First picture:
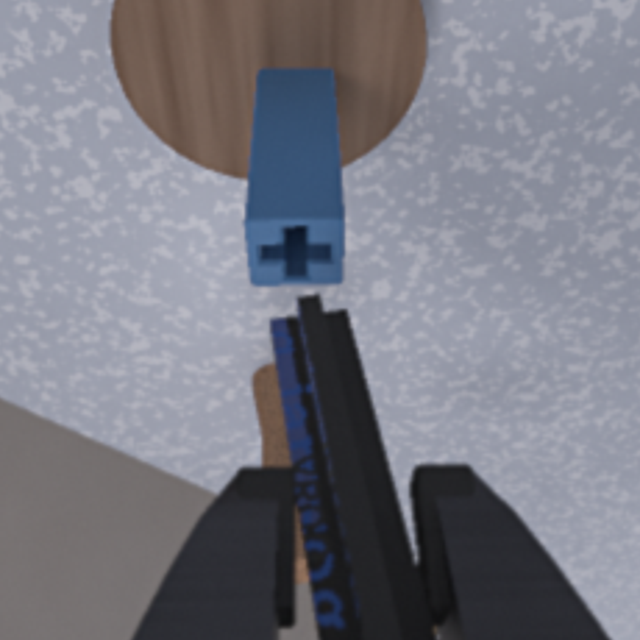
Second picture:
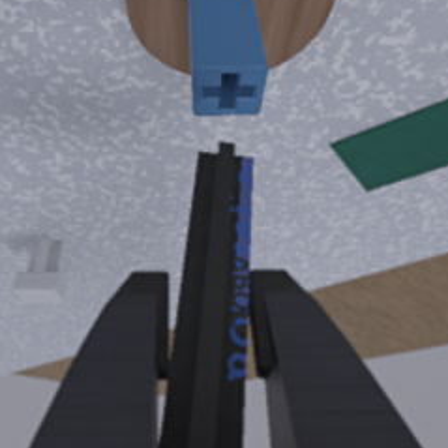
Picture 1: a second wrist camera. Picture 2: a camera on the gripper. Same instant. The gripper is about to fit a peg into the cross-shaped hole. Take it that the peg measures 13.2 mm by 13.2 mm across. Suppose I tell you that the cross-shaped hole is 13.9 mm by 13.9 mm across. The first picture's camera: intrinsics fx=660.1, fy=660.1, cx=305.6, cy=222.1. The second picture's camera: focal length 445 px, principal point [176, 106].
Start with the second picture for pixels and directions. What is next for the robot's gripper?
Tilt the peg's rear end 9 degrees right, pivoting on its tip. Shift the peg 3 mm right and 3 mm to the near side. Then push it straight in.
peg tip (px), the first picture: [308, 320]
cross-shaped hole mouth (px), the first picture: [295, 254]
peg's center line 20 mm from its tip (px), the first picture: [331, 426]
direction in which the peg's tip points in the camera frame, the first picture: [-0.16, -0.67, 0.73]
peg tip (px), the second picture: [225, 158]
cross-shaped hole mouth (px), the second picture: [228, 93]
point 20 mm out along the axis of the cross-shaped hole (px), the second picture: [236, 155]
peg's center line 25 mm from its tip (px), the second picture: [216, 258]
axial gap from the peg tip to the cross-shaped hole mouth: 19 mm
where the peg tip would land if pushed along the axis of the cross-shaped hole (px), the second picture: [219, 101]
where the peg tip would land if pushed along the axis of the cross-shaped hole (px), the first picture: [307, 242]
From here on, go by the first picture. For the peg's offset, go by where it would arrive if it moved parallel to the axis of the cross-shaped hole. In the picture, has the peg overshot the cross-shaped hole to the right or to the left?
It has overshot to the right.
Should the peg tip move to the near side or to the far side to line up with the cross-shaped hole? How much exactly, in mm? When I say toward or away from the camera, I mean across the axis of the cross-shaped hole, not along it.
3 mm to the far side
